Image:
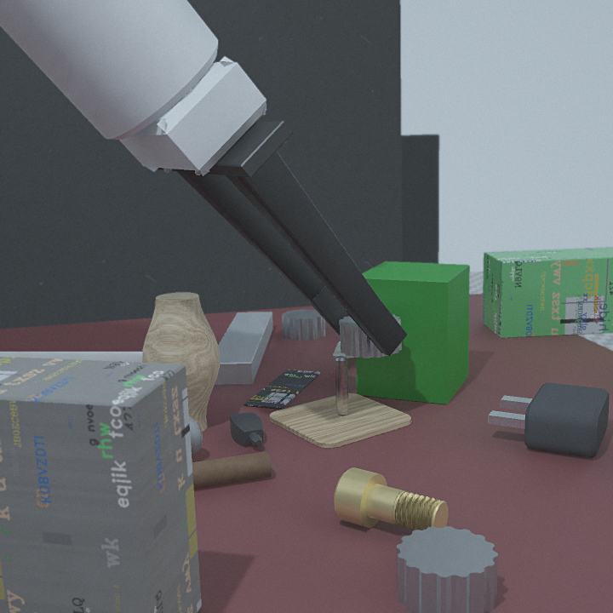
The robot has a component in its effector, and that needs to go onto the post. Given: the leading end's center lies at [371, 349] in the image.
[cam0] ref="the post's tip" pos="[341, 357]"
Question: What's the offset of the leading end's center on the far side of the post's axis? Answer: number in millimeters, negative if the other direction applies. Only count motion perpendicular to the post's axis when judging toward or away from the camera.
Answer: 9
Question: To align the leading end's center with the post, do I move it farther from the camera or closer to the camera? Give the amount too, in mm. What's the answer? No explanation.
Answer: closer, 9 mm
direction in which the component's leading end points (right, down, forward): [0.06, 0.97, 0.23]
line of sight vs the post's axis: 74°
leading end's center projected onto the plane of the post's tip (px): [371, 351]
